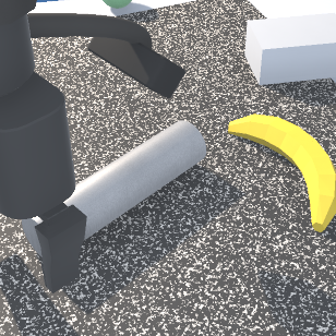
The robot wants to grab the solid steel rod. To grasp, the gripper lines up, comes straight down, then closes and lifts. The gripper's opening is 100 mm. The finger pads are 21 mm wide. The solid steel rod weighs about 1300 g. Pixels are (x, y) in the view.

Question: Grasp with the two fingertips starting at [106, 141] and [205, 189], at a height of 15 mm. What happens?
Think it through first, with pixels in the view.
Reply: Way in: clear.
The fingers overlap it by 22 mm from their tips.
Width at the pads: 39 mm
Once gripped, the pads press on it about 5° from head-on.
Weight: about 1300 g
Center of mass: [120, 186], 38 mm horizontally from the middle of where it's gripped
That's more twist than the pads can resist.
Answer: It swings in the fingers, since they grip too far from its center of mass.
